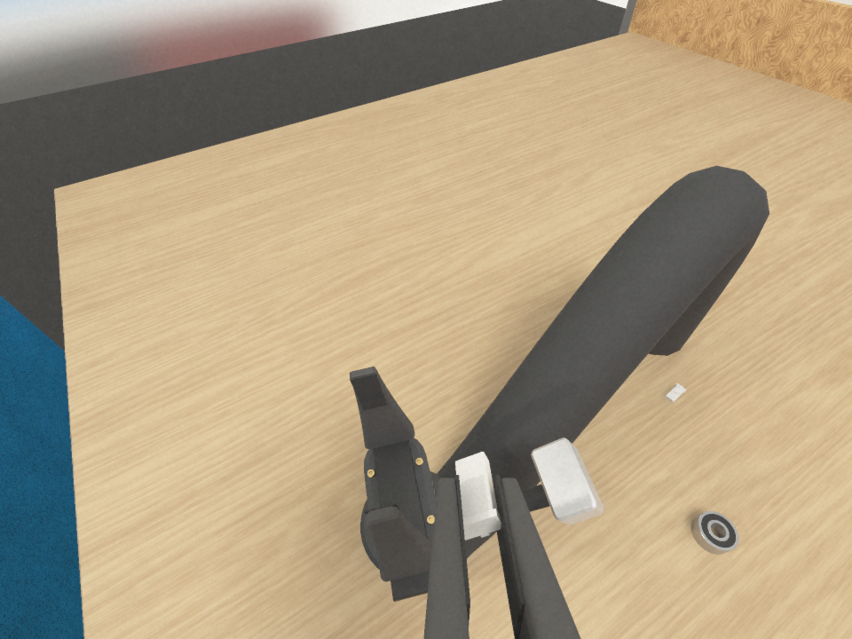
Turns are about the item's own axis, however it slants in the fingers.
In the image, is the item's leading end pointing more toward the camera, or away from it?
away
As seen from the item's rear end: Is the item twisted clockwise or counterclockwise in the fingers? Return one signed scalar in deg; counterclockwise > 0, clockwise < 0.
26
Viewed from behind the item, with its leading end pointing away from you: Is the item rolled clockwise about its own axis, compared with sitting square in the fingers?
no
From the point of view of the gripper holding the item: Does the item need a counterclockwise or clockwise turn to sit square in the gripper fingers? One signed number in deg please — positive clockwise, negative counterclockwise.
26
